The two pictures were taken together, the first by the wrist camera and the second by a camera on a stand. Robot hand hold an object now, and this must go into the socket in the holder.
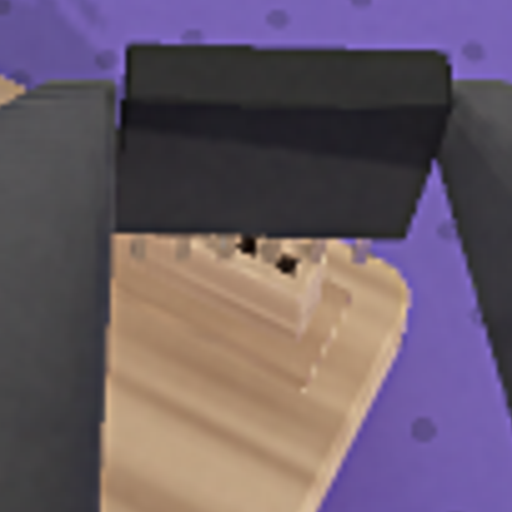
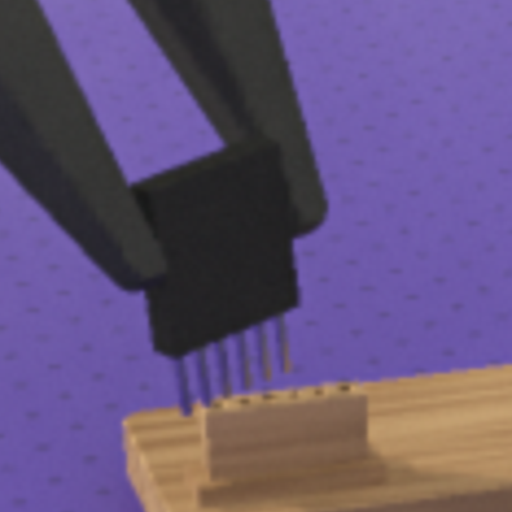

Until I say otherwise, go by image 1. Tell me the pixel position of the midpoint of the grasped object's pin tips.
(248, 255)

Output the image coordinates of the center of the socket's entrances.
(189, 214)

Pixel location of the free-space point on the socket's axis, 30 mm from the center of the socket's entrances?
(194, 31)

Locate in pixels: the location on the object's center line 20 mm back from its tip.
(272, 152)

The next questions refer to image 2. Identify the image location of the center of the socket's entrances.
(282, 395)

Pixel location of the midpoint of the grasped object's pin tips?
(237, 392)

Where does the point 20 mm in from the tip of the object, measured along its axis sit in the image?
(217, 254)

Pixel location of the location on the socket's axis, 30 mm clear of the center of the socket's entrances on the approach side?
(270, 184)

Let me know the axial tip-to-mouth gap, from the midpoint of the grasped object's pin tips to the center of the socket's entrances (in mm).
0.7

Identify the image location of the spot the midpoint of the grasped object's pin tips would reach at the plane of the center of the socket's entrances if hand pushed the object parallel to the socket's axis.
(237, 397)

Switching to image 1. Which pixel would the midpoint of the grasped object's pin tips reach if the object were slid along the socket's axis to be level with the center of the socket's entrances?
(247, 259)

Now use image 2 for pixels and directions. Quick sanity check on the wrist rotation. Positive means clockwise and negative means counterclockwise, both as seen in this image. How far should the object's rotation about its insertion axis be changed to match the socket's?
28°

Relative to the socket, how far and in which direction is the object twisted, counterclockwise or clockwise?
It's twisted 28° counterclockwise.

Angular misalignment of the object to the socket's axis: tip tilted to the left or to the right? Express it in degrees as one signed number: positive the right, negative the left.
4
